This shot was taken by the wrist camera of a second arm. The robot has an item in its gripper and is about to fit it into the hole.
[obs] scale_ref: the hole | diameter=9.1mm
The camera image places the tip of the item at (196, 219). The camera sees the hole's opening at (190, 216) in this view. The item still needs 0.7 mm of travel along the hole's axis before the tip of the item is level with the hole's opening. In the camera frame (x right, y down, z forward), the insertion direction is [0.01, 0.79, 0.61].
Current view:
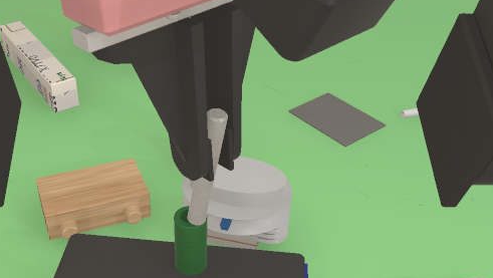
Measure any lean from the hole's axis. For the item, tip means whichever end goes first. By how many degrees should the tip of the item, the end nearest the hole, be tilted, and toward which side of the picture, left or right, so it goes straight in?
7.9° to the right
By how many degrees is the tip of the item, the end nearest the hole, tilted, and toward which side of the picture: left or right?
7.9° to the left
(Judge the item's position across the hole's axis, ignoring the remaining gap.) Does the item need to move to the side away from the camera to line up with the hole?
Yes
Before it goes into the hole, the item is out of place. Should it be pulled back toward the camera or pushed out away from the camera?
Pushed out
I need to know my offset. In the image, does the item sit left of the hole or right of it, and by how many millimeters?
Right of it, 2.4 mm
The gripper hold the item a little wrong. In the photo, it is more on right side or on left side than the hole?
Right side
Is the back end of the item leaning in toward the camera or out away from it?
toward
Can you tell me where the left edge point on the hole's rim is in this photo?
(180, 216)
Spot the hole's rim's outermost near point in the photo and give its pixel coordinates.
(190, 223)
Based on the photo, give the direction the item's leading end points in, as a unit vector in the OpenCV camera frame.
[-0.12, 0.72, 0.68]
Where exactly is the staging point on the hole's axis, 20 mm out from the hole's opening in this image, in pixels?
(190, 180)
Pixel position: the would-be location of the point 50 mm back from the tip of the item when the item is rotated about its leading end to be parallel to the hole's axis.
(195, 123)
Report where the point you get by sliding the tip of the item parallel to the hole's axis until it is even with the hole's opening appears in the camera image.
(196, 220)
